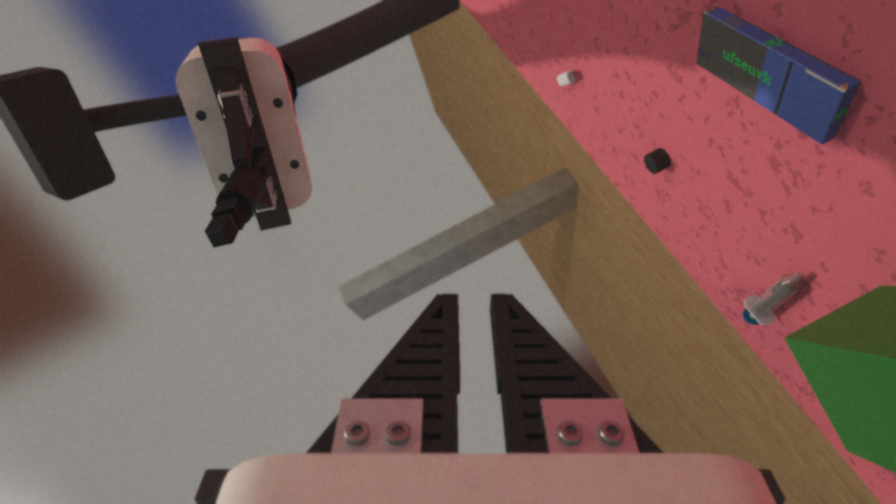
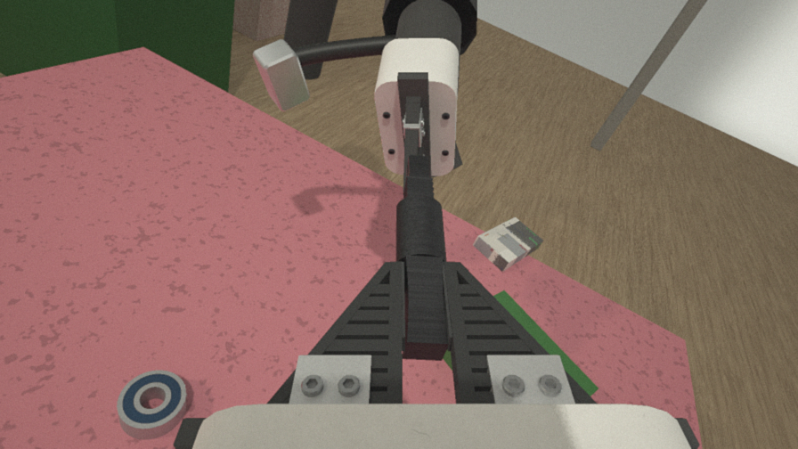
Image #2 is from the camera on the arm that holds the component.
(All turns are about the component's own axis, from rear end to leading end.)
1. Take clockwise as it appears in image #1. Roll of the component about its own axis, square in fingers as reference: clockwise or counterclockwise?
counterclockwise

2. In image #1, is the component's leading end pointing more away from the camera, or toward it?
toward

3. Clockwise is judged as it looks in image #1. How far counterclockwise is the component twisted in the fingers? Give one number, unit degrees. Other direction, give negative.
+7
